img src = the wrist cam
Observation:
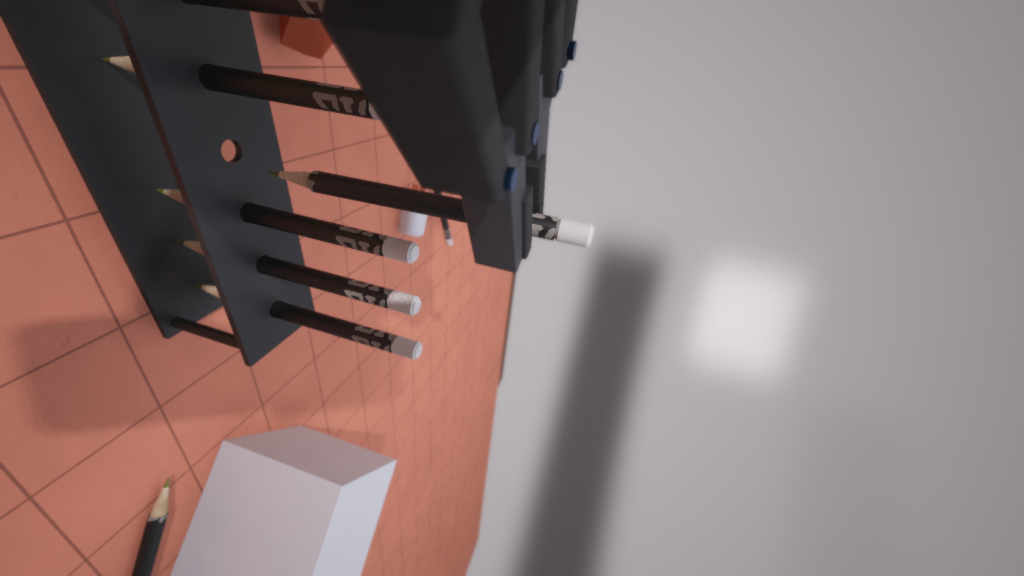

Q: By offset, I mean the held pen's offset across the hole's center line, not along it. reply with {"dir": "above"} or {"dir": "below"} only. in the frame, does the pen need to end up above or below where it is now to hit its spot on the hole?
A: {"dir": "above"}

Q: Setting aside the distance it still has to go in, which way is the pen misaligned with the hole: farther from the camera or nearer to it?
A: Farther

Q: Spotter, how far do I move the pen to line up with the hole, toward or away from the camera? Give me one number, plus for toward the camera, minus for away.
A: +3.7 mm

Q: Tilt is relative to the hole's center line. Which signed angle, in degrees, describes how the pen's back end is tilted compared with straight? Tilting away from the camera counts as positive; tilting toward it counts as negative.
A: +4°
